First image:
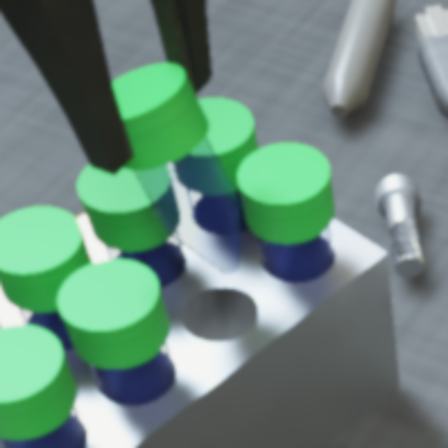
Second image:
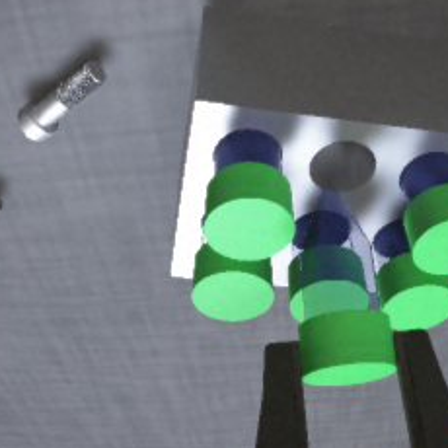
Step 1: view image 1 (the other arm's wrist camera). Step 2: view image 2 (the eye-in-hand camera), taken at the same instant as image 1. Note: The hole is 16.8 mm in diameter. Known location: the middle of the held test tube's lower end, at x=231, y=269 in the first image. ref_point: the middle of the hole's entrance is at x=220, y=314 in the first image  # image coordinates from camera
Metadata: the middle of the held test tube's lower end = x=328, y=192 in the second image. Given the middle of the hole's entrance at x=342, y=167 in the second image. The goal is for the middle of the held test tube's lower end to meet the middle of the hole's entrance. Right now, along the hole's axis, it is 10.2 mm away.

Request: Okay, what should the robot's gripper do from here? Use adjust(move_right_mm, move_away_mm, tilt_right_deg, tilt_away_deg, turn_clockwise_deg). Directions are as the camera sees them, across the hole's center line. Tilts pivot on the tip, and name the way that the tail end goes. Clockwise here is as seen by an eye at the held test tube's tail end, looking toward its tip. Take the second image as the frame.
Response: adjust(4.3, 2.3, 2, -17, 0)
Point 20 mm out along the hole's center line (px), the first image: x=203, y=246
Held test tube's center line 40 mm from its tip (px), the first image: x=144, y=104
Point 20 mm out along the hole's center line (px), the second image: x=353, y=227
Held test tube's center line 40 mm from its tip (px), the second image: x=348, y=362
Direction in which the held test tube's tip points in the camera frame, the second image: [-0.07, -0.81, 0.58]
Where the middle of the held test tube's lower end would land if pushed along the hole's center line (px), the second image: x=323, y=163
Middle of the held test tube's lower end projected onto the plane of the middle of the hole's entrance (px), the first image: x=239, y=303

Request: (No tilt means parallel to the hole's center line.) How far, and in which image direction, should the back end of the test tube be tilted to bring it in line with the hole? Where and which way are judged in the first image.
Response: 13° to the right
